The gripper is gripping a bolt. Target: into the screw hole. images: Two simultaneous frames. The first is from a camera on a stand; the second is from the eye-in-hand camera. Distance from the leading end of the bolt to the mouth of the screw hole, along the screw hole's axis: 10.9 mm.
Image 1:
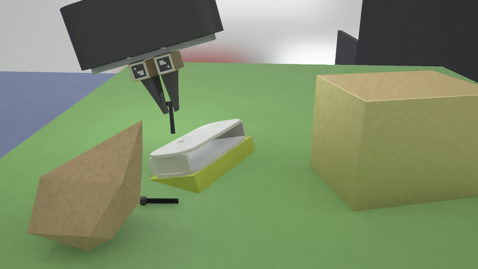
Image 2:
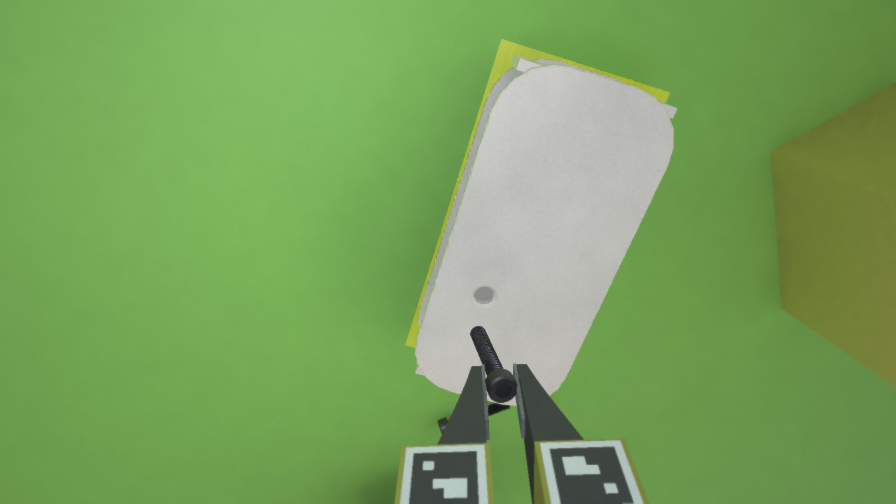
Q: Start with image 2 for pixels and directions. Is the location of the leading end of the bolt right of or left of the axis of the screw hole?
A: left
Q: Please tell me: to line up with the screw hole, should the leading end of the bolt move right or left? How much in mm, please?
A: right, 3 mm
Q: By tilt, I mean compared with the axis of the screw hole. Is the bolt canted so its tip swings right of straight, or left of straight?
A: Left
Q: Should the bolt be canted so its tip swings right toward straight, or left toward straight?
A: Right
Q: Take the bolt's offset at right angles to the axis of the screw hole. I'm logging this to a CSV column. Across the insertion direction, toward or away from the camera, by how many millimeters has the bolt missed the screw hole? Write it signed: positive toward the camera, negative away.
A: -6
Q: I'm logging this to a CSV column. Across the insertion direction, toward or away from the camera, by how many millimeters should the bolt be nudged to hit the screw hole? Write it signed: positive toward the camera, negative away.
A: 6
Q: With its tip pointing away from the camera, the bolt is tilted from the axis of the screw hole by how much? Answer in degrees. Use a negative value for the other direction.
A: 5
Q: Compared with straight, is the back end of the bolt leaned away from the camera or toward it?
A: Toward the camera
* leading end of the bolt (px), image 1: [173, 133]
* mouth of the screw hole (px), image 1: [180, 141]
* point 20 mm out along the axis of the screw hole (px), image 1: [175, 122]
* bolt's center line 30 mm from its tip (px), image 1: [170, 103]
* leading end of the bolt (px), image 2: [477, 332]
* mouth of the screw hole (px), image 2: [484, 297]
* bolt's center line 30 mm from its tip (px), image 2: [501, 386]
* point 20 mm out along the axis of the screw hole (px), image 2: [488, 331]
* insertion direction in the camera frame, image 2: [0.01, -0.41, 0.91]
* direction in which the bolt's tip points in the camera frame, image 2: [-0.14, -0.30, 0.94]
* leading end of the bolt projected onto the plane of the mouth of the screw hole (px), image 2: [476, 314]
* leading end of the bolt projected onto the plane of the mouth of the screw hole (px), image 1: [176, 143]
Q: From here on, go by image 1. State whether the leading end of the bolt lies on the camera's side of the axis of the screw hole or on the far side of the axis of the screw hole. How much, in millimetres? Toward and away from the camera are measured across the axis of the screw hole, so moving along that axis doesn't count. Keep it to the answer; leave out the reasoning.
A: camera's side, 5 mm
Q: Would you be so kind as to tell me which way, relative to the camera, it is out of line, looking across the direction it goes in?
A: Toward the camera
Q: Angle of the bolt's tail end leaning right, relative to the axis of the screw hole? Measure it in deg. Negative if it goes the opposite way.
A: 11
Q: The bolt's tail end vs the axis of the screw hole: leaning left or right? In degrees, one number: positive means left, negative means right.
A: -11
